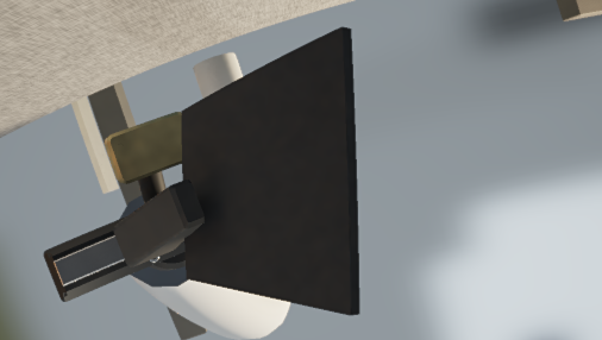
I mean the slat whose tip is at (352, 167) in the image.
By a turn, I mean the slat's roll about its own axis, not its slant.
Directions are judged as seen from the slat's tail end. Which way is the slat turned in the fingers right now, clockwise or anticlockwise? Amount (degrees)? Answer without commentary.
19° anticlockwise
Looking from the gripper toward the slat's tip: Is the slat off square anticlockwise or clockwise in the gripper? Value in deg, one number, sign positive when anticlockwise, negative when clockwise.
19
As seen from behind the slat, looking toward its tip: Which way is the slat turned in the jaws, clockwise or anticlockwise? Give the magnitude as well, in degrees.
19° anticlockwise
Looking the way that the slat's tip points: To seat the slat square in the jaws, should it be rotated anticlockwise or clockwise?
clockwise
